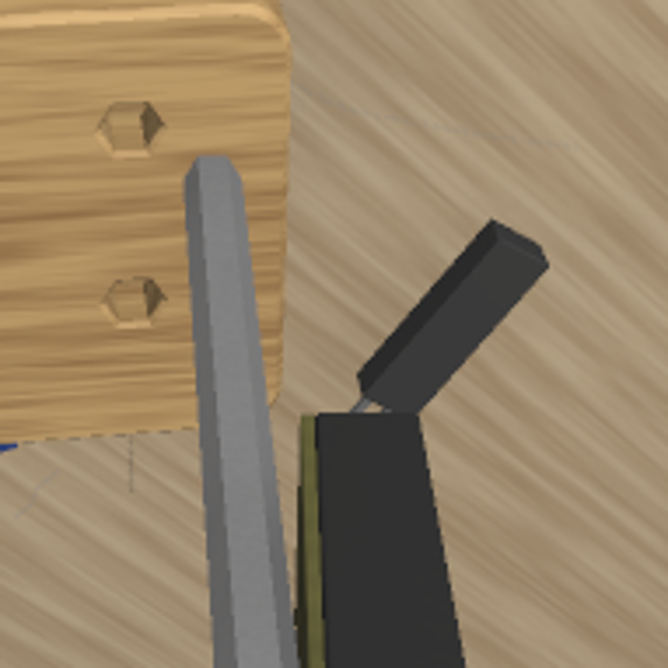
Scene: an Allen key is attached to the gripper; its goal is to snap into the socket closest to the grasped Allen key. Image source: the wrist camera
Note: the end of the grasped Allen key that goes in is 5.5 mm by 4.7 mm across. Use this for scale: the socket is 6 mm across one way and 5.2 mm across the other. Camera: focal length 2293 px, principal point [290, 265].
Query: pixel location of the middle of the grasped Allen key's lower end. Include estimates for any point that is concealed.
[212, 177]
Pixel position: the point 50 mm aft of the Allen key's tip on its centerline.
[238, 466]
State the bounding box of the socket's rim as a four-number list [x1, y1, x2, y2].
[101, 107, 159, 153]
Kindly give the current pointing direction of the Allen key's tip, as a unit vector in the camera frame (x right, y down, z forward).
[-0.07, -0.46, 0.89]
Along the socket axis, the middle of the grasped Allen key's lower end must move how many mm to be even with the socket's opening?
9.5 mm
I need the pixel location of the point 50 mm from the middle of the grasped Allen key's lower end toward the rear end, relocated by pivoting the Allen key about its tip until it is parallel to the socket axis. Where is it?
[292, 543]
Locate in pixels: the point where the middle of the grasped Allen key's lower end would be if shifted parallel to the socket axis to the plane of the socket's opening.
[200, 122]
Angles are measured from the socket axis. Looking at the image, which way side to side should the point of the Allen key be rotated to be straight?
Left
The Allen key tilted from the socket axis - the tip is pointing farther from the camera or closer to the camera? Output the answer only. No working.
farther
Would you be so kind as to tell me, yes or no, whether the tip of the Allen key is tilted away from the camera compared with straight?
Yes
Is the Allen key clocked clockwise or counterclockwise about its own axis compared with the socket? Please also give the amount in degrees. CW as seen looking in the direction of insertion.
0°
